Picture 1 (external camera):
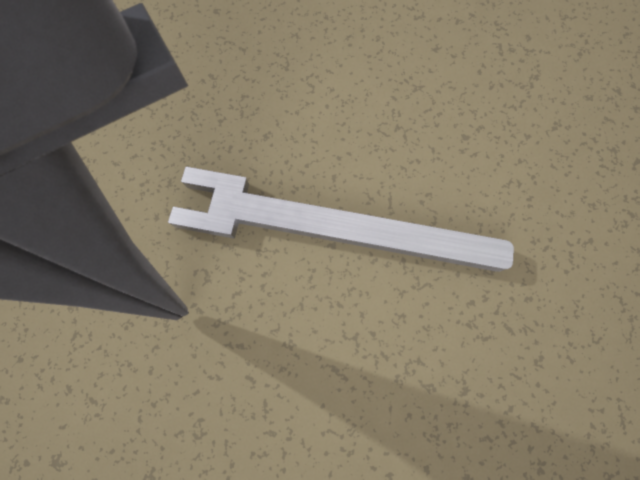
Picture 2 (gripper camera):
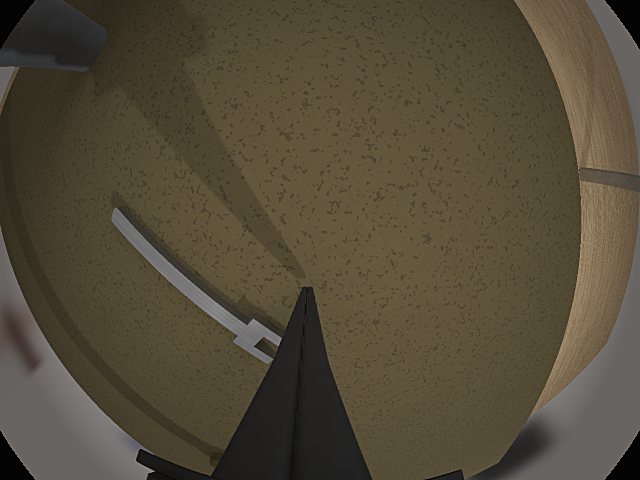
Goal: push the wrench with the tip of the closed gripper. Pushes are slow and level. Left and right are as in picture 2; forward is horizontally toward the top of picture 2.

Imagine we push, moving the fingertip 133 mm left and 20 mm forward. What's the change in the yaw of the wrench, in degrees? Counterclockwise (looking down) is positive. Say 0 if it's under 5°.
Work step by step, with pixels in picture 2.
The push goes from [307, 288] to [135, 253].
In picture 2, it goes mostly left.
The center of mass is at [195, 290].
The push's line passes above the center of mass.
Pushing left, above the center of mass, turns it counterclockwise.
Answer: 14
